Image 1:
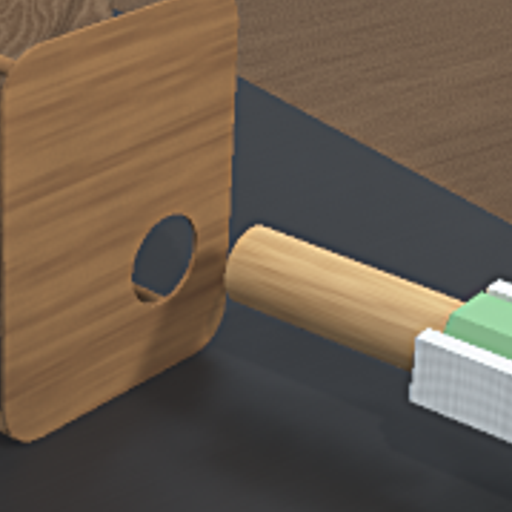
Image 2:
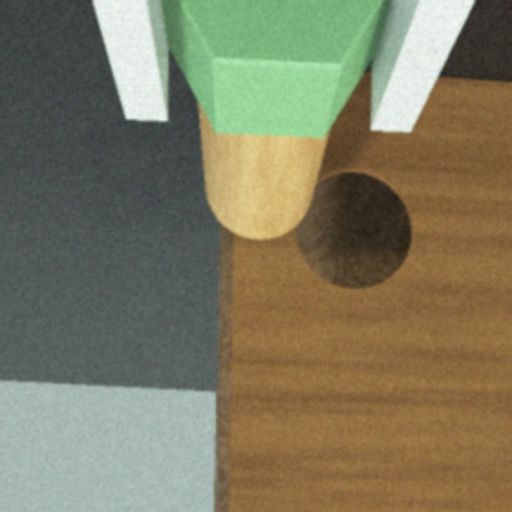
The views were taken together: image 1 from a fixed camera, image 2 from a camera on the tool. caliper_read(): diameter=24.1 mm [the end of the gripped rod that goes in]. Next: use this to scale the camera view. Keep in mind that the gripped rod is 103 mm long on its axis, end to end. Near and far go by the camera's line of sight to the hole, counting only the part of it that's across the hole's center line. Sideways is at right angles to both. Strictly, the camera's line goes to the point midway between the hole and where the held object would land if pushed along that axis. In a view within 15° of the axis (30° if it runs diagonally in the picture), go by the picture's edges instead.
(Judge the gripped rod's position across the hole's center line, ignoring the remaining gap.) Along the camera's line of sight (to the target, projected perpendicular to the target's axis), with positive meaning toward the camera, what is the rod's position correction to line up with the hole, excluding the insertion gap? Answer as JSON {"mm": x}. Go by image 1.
{"mm": 22.8}

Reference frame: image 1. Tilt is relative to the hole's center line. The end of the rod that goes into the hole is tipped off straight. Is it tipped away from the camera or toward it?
toward

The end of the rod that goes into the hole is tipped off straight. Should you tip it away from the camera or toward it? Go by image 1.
away

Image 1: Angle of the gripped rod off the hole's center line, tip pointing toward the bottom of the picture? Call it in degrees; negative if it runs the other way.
+2

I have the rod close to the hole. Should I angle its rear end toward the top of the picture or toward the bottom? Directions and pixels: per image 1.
Bottom
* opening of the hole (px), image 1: x=165, y=260
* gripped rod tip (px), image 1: x=249, y=263
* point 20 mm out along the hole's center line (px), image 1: x=216, y=282
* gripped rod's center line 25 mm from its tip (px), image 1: x=316, y=290
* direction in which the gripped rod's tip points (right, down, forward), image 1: [-0.83, -0.27, 0.48]
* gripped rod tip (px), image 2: x=259, y=185
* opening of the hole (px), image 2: x=354, y=229
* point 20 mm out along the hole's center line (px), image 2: x=369, y=207
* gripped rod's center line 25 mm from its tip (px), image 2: x=262, y=149
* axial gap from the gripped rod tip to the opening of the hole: 12.6 mm
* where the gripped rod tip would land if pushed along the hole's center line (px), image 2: x=255, y=200
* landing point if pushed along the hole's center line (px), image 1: x=217, y=250

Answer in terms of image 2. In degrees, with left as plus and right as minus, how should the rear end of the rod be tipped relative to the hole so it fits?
-3°
